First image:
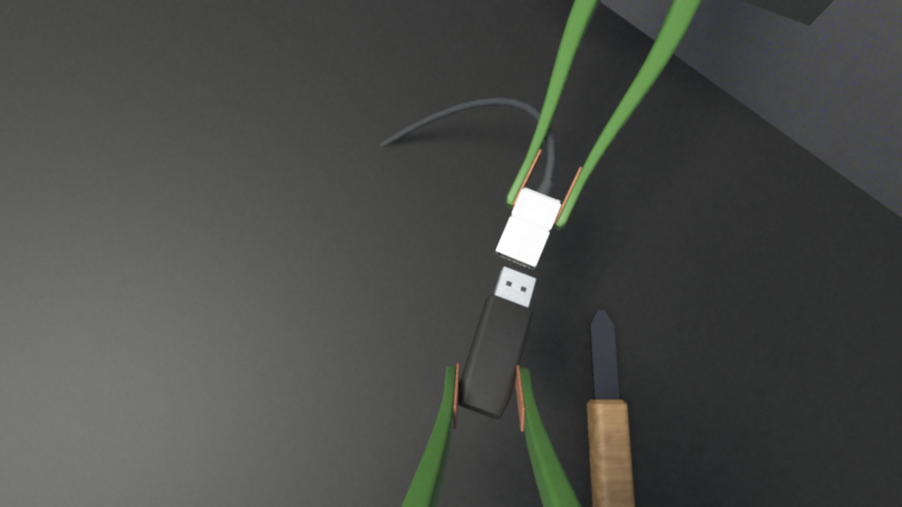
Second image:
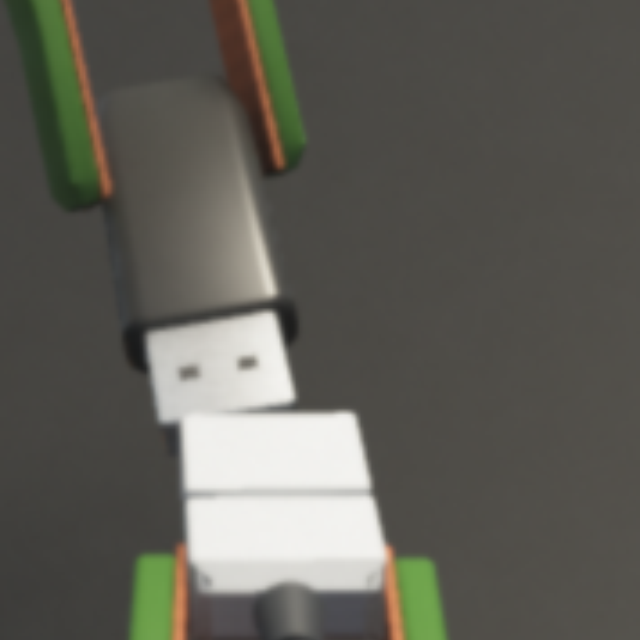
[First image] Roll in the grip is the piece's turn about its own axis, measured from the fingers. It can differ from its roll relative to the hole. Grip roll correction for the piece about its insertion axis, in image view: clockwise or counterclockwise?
counterclockwise
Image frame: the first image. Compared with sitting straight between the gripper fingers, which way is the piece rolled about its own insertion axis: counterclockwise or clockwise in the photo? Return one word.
clockwise
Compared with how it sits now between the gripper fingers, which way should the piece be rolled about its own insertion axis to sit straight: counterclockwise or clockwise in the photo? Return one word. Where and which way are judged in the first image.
counterclockwise
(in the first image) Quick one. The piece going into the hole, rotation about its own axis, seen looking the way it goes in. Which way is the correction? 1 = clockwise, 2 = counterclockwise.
2
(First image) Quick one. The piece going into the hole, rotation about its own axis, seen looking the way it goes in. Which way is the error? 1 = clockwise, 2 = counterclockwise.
1
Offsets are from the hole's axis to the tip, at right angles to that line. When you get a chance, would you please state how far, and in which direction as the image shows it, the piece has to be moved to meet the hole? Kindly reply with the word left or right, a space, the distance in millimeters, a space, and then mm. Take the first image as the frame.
left 3.0 mm
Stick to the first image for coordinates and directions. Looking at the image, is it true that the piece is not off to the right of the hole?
No
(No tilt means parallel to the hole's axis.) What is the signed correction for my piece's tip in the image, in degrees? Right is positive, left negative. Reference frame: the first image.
5°
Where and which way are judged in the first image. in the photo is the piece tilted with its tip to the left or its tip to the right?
left
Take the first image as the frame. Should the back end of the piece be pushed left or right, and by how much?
Left, 5°
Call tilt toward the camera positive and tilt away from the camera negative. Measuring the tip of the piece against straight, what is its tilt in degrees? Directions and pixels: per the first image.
-17°
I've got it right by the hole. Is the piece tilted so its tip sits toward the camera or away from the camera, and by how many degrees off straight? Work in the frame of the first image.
Tip away from the camera, 17°
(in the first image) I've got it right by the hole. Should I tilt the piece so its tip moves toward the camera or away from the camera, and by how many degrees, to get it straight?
Tip toward the camera, 17°
